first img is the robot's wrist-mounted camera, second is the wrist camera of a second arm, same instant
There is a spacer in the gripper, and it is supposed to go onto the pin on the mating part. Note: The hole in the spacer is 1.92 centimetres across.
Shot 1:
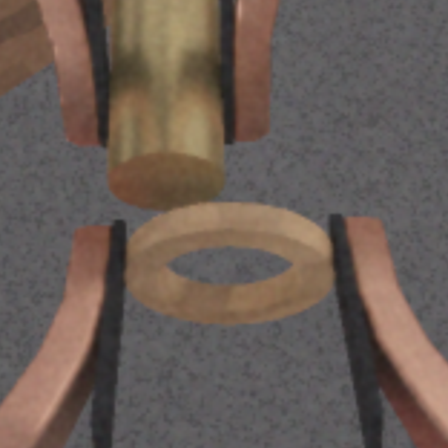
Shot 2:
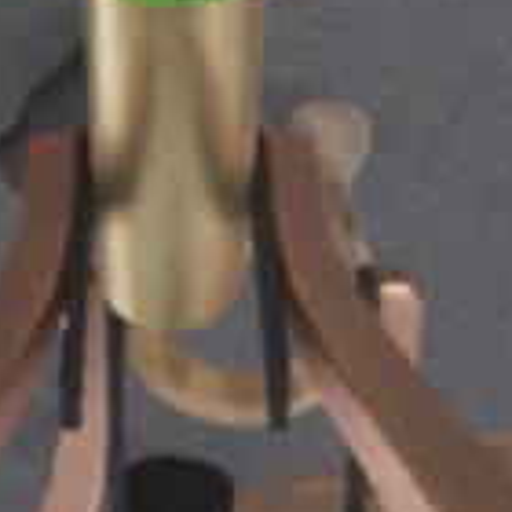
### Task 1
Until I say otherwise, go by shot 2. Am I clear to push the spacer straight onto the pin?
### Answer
Not yet. Swing the spacer's back end 2° to the far side, pivoting on its leading end. Move the spacer 8.3 mm left and 2.4 mm to the near side. Then guide it straight on.
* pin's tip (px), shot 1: (166, 182)
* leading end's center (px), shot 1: (228, 253)
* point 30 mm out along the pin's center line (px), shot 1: (167, 389)
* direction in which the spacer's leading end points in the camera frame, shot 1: [0.01, -0.84, 0.54]
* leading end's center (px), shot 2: (240, 303)
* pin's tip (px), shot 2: (171, 268)
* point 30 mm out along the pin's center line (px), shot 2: (169, 397)
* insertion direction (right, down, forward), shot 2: [0.00, -0.65, -0.76]
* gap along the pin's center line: 10.3 mm
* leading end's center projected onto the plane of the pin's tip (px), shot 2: (244, 254)
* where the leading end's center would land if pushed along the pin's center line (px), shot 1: (226, 187)
